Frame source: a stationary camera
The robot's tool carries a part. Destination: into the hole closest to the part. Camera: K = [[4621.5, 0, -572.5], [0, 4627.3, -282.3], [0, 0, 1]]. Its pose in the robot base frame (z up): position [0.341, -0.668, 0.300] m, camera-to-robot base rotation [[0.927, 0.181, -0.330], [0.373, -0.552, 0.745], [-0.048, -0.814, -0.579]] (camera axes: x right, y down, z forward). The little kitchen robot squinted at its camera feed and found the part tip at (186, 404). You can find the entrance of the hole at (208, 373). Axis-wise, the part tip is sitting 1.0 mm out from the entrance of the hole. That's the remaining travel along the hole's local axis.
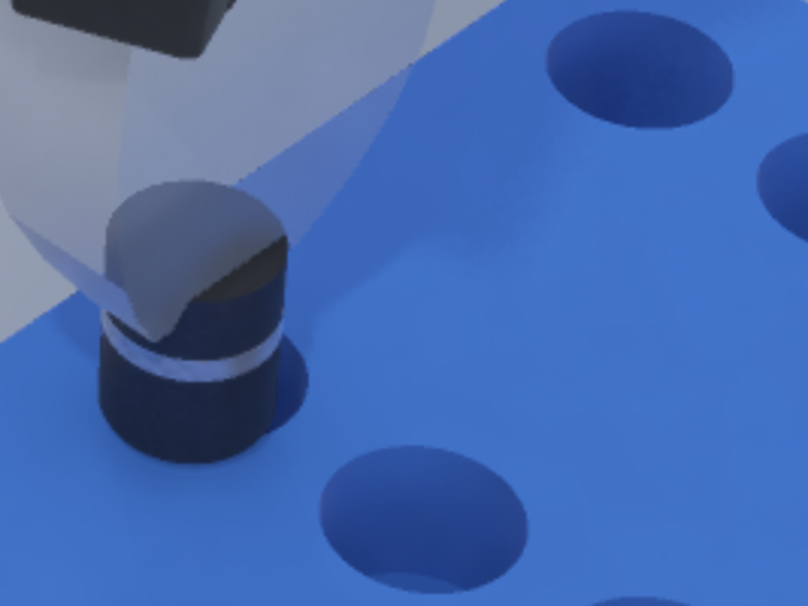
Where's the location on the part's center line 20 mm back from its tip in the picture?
(199, 194)
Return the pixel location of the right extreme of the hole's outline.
(308, 382)
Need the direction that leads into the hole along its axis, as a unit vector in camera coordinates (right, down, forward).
[0.05, 0.81, 0.58]
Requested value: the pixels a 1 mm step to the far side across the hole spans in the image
9.5
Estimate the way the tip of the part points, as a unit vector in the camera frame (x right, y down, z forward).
[0.05, 0.81, 0.58]
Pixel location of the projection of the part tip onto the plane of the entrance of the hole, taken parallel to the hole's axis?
(185, 415)
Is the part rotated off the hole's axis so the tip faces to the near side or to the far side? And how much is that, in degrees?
0°
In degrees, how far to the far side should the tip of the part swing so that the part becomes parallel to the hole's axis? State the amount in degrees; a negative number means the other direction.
0
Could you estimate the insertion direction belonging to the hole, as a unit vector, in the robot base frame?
[0.00, 0.00, -1.00]
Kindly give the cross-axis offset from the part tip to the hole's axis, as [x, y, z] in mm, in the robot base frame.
[0.5, 4.7, 0.0]
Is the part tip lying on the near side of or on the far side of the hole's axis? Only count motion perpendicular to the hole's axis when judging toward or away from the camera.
Near side
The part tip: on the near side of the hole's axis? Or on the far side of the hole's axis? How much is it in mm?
4 mm to the near side
